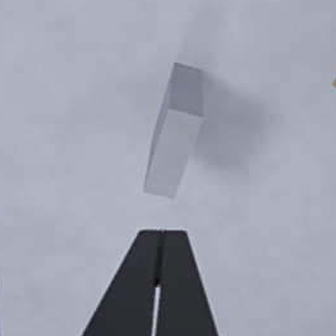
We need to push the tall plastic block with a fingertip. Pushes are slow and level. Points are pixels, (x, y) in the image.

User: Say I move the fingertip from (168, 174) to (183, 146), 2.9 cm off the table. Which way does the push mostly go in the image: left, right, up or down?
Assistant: up

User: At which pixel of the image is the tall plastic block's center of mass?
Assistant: (174, 127)

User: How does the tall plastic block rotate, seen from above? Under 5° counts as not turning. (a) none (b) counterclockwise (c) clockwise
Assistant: b
